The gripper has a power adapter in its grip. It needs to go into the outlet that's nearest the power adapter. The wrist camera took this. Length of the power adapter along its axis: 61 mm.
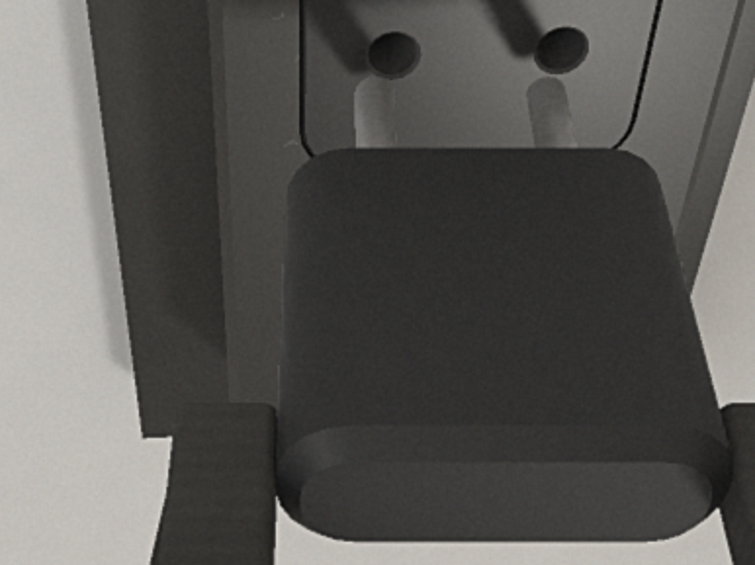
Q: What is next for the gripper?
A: Tilt the power adapter's tail end 4° to the right and 4° away from the viewer, pivoting on its tip. Move the power adapter 3 mm to the right and 1 mm toward the viewer. Then slide it straight in.

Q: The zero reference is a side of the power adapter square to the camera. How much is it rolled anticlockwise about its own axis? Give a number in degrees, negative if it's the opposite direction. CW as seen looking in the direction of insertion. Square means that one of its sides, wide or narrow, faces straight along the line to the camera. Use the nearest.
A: -9
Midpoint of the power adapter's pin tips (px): (460, 91)
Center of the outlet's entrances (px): (477, 53)
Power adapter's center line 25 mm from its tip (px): (475, 231)
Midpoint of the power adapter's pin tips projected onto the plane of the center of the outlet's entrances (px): (455, 70)
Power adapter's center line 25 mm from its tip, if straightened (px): (494, 241)
